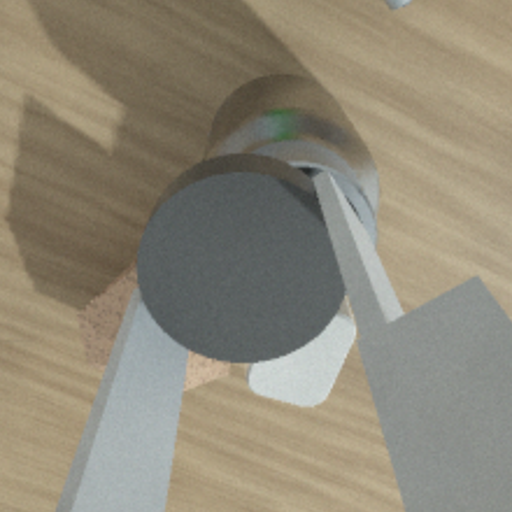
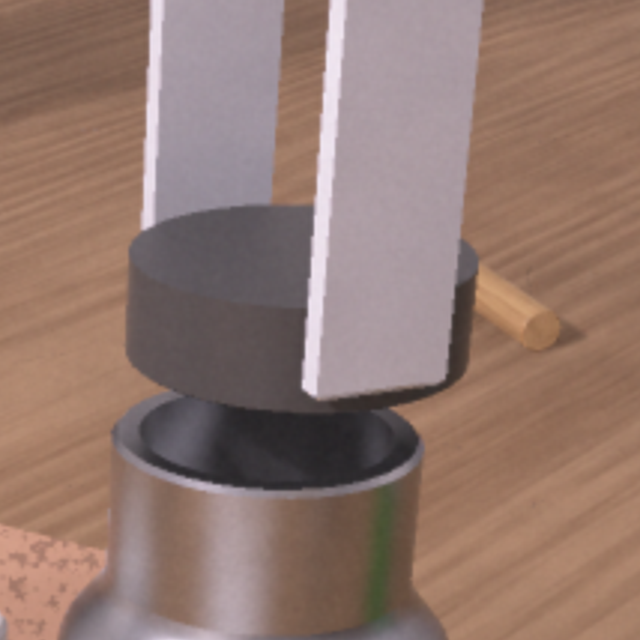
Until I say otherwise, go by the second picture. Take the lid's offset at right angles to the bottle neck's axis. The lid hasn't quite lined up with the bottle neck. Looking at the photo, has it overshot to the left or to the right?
It has overshot to the right.
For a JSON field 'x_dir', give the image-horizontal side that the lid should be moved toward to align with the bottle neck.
left
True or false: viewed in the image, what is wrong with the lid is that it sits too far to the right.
True
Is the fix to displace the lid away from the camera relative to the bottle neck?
No
